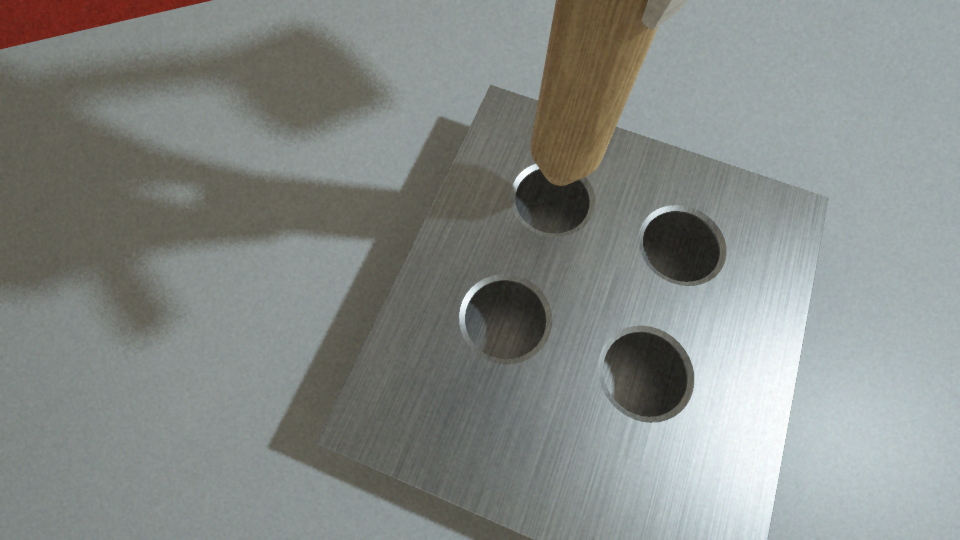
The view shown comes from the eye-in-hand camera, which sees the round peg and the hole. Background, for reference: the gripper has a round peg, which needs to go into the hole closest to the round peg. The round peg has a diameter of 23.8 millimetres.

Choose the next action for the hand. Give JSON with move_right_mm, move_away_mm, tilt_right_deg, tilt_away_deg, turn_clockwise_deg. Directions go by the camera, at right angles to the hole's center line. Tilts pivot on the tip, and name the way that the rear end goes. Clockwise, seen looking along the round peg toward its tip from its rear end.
{"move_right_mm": 0.4, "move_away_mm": 0.9, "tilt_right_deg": 0, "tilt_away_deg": 0, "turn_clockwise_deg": 0}
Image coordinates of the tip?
(559, 171)
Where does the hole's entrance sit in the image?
(552, 198)
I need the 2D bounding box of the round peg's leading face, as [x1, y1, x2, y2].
[543, 157, 576, 185]
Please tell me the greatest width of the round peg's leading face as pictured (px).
33
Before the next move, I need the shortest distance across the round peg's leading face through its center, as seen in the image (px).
28
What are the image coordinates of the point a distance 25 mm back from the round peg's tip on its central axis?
(572, 127)
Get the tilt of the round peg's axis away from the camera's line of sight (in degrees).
32.9
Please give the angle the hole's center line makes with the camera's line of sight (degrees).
29.6
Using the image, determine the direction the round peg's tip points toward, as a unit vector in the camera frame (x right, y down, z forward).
[-0.01, 0.35, 0.94]
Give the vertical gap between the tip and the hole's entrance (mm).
21
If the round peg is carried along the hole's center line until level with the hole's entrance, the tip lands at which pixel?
(551, 199)
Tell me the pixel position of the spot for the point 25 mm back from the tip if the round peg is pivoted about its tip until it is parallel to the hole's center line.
(573, 128)
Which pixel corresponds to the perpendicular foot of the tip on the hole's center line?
(561, 169)
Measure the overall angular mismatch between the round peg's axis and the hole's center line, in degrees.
0.4
